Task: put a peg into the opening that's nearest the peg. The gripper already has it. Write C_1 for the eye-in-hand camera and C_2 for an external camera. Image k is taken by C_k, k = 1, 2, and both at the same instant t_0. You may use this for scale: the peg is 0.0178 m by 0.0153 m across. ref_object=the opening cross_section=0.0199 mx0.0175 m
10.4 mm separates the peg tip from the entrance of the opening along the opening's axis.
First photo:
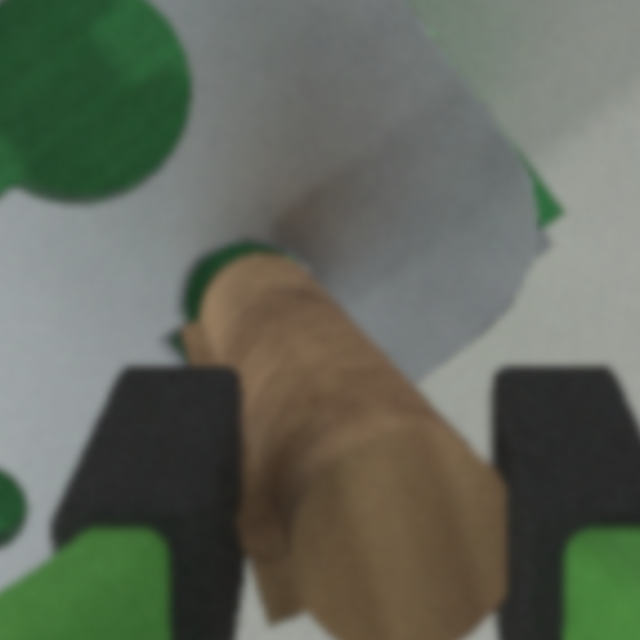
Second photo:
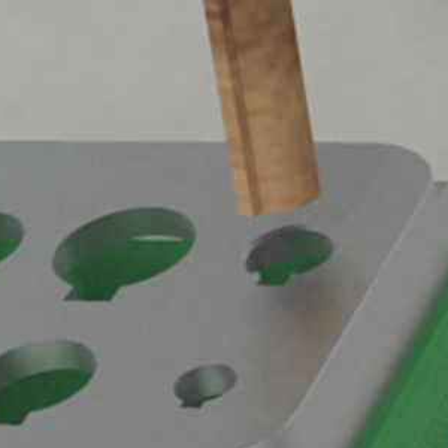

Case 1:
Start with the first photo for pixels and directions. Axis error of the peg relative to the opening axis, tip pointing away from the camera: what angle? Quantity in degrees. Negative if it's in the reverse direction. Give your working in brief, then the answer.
Tip at [264, 316]
50 mm back along its center line: [322, 410]
If it were straight, that would be at [249, 471]
The difference has a component of 64.4 px nearer to the camera
At about 10.63 px/mm, that's 64.4 / 10.63 = 6.1 mm
Its tail end leans asin(6.1 / 50) = 7° that way, so its tip points further from the camera
Answer: 7
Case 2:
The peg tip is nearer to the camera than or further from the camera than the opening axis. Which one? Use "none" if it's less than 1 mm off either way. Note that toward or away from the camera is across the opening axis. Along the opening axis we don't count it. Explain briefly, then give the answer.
The first photo: tip at [264, 316], opening at [248, 309]
The second photo: tip at [282, 197], opening at [288, 251]
Let g be the gap along the axis, d the offset away from the first photo's camera, and s the offset to the right in the first photo
s ≈ 2.1 mm
In the first photo it looks 0.6 mm out along the axis: 0.27 g + 0.96 d - 0.02 s = 0.6
In the second photo it looks 10.4 mm out along the axis: 0.86 g - 0.49 d + 0.16 s = 10.4
Solving: g = 10.4 mm, d = -2.3 mm
Answer: nearer
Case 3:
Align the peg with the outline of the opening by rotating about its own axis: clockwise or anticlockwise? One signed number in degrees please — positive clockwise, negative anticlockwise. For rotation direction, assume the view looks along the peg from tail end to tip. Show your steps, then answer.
Across its tip, its midline runs from [194, 339] to [332, 293]
Matched to the opening, that would run from [207, 362] to [320, 270]
So it's rolled about 21° clockwise
Answer: -21
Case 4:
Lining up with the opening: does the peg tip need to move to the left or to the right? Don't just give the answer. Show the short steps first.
Tip at [264, 316], opening at [248, 309]
Gap along the axis ≈ 10.4 mm
Pushed straight in, it lands at [266, 293]
Its miss has a component of 16.1 px to the right
Scale that way ≈ 7.69 px/mm
Offset = 16.1 / 7.69 = 2.1 mm
Answer: left
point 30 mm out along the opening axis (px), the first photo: [238, 384]
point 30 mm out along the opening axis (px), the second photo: [255, 118]
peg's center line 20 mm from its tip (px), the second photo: [266, 100]
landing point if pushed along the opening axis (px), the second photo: [293, 242]
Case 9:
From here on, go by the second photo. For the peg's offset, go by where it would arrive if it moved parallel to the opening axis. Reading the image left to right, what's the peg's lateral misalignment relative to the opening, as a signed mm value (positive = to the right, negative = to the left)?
+1.3 mm
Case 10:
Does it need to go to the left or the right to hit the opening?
left
